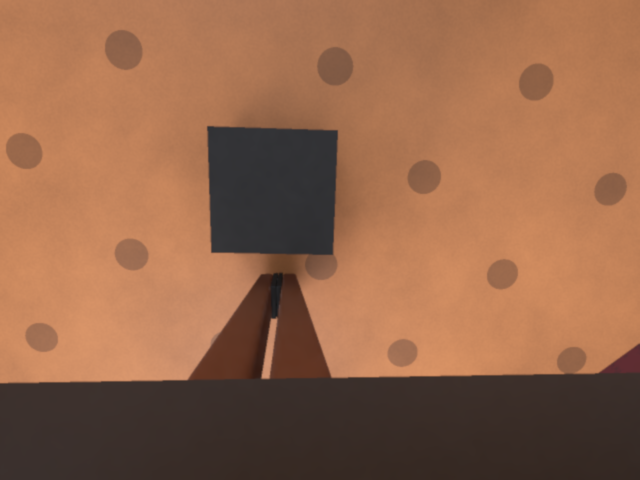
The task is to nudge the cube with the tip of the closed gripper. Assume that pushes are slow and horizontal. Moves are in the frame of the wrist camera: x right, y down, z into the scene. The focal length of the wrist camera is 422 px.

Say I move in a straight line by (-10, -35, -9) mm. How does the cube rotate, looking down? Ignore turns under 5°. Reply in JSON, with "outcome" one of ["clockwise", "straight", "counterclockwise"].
{"outcome": "clockwise"}

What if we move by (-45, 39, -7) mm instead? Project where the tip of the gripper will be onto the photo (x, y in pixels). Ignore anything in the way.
(155, 394)
